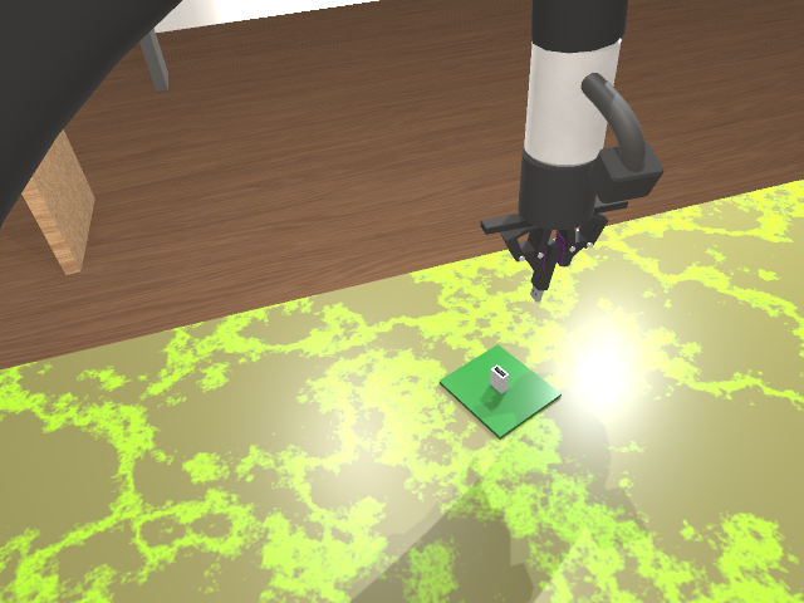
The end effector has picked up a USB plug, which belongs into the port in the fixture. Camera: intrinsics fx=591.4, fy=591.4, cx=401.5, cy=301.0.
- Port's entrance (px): (499, 371)
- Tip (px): (535, 298)
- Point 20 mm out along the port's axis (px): (501, 356)

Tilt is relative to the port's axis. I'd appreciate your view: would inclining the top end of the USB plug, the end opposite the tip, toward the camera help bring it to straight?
Yes

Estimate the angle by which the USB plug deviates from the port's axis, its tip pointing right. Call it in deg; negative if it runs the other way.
-10.1

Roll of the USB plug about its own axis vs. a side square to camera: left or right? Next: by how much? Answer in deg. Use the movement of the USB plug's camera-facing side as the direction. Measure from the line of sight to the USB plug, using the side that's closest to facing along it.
Unclear from this view: somewhere between 11.0° right and 41.0° right. I'd look again from closer, or from another side.

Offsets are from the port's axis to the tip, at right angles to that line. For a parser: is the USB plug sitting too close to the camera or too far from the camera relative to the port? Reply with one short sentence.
It is too far from the camera.

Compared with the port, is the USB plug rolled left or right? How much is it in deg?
Can't tell exactly from this view: probably between 44.0° left and 14.0° left. A closer look or another angle would help.
